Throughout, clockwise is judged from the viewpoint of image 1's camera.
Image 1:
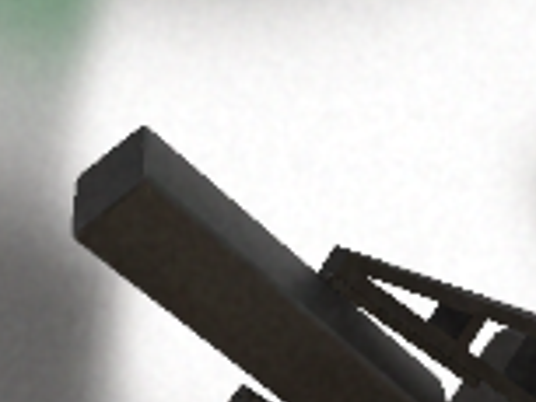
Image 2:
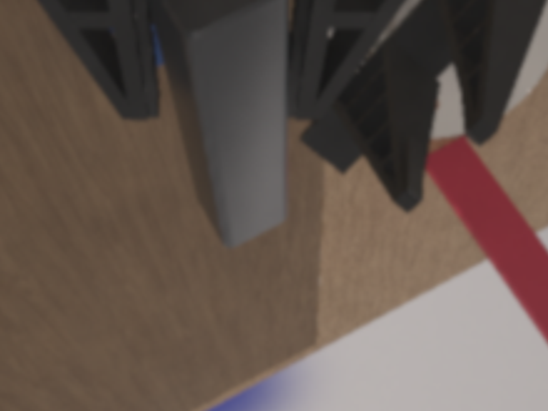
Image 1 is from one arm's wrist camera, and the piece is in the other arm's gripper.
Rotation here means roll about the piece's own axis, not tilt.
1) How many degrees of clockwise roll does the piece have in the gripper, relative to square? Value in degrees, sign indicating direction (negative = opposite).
28

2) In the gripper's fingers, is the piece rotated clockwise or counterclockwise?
clockwise
